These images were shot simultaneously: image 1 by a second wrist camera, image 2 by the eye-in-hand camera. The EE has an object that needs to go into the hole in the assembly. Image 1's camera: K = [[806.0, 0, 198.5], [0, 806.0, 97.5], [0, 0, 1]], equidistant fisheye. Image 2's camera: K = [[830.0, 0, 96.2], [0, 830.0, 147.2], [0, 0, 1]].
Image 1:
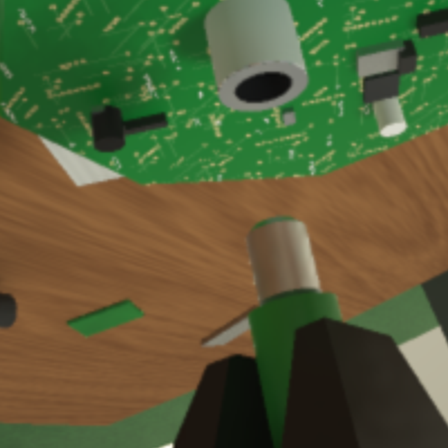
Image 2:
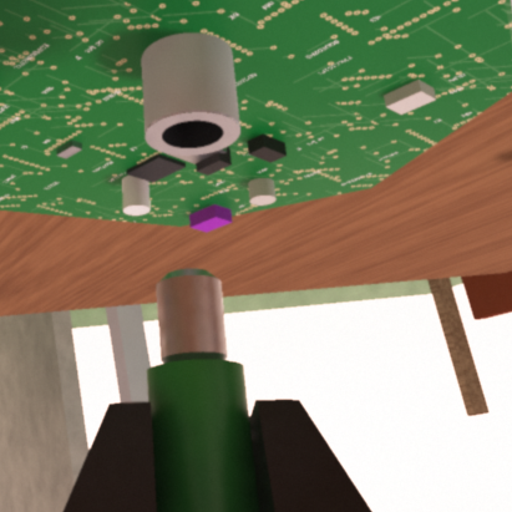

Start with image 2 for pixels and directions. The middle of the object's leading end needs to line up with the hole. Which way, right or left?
Right
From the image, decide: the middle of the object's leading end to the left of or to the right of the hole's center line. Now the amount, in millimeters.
2 mm left
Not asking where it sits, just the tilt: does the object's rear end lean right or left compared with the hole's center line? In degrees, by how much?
1° right
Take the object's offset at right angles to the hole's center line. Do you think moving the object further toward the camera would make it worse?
Yes
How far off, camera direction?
2 mm too close to the camera.
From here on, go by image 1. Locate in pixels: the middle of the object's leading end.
(273, 224)
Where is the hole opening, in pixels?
(263, 87)
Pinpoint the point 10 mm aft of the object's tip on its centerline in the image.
(286, 283)
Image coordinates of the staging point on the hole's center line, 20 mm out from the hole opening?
(287, 192)
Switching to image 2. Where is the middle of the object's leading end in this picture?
(187, 275)
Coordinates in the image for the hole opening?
(192, 134)
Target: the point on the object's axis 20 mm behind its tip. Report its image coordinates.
(198, 412)
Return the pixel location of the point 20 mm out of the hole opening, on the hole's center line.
(201, 248)
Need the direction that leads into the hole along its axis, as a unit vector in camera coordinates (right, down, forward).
[-0.02, -0.90, 0.44]
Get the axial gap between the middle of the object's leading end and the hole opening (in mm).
25
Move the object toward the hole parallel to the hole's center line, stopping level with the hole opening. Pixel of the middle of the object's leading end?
(177, 129)
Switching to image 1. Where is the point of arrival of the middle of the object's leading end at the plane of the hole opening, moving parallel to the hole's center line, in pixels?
(245, 92)
